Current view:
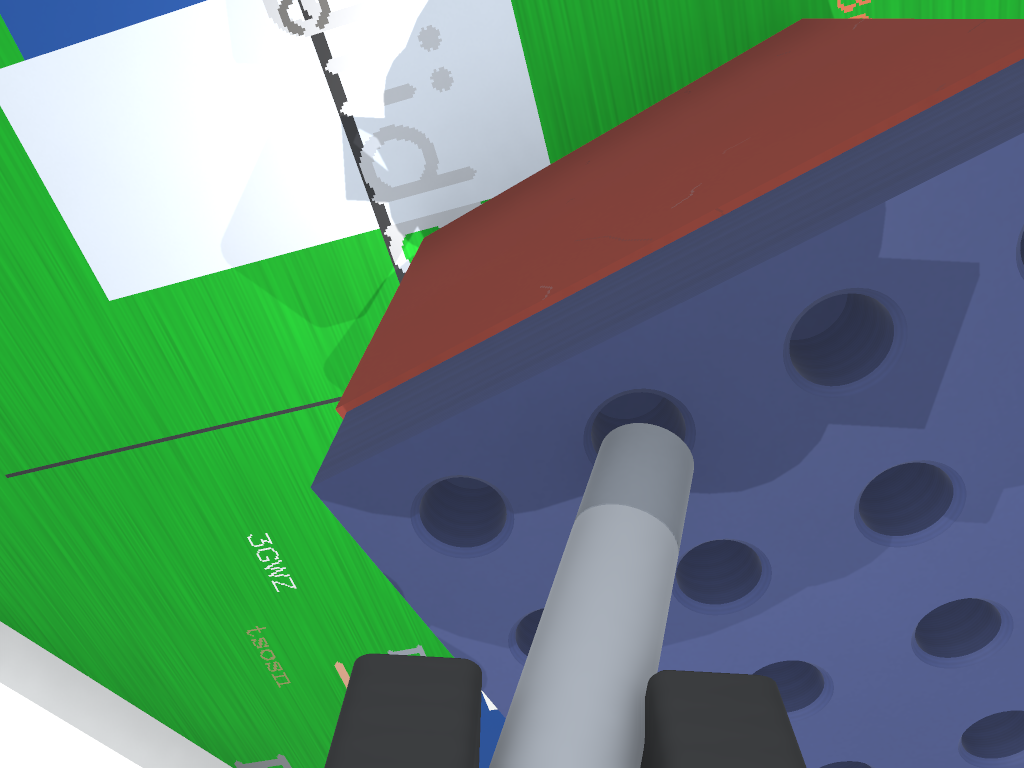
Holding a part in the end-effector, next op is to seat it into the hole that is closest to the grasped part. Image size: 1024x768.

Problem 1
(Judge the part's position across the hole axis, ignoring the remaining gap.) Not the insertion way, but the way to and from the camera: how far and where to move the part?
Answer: 1 mm closer to the camera
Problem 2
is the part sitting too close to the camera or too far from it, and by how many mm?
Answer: too far from the camera, 1 mm
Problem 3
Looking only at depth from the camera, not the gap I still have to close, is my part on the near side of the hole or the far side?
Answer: It's on the far side.
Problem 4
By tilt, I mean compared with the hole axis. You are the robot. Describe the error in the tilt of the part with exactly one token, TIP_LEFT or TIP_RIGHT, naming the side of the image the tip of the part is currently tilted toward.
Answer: TIP_RIGHT
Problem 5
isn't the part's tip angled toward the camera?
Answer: yes
